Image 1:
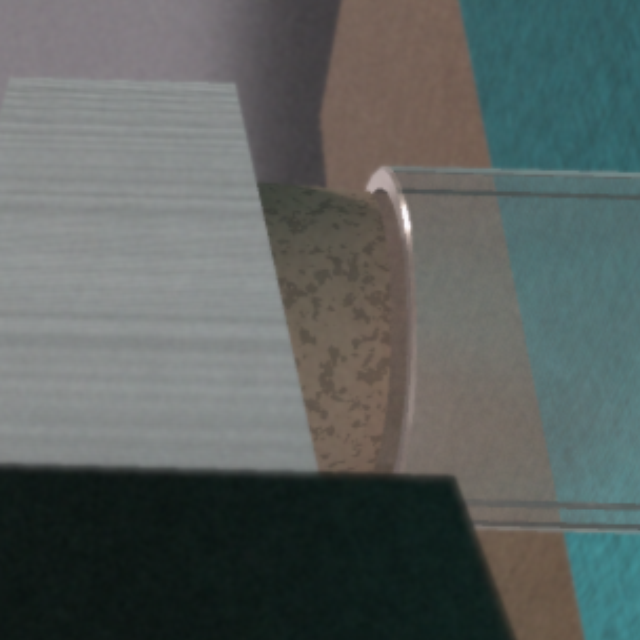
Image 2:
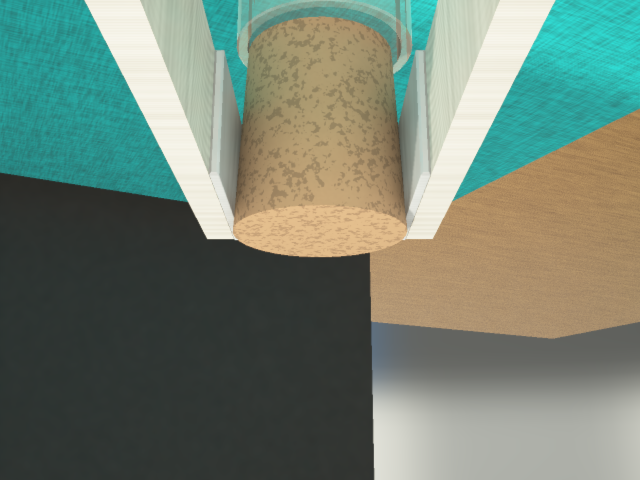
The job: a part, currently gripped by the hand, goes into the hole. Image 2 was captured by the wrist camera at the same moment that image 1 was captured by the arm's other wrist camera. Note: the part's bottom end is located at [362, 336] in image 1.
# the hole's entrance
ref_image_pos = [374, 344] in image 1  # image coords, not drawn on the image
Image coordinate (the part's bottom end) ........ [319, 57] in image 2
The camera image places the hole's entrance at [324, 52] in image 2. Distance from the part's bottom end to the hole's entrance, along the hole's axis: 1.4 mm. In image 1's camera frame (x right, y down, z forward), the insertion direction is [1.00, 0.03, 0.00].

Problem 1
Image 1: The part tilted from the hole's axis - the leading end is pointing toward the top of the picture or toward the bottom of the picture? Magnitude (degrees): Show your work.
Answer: Leading end at [362, 336]
10 mm back along its center line: [267, 333]
If it were straight, that would be at [267, 333]
The difference has a component of 0.0 px toward the top of the picture
At about 9.44 px/mm, that's 0.0 / 9.44 = 0.0 mm
Its tail end leans asin(0.0 / 10) = 0° that way
=> 0°
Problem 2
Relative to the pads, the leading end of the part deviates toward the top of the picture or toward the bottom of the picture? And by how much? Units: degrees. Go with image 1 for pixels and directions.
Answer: 0°
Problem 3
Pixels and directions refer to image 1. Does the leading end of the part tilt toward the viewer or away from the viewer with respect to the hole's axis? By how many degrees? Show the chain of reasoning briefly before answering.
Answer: If it were straight, the part would be seen about 80° from end-on
It's seen about 80° from end-on
Its tail end leans 80 - 80 = 0°
=> 0°
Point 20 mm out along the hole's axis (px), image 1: [186, 339]
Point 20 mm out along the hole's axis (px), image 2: [324, 136]
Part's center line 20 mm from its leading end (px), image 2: [319, 142]
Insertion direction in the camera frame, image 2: [0.00, -0.96, 0.29]
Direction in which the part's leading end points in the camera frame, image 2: [0.00, -0.96, 0.29]
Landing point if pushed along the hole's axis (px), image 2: [319, 52]
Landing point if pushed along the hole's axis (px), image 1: [375, 336]
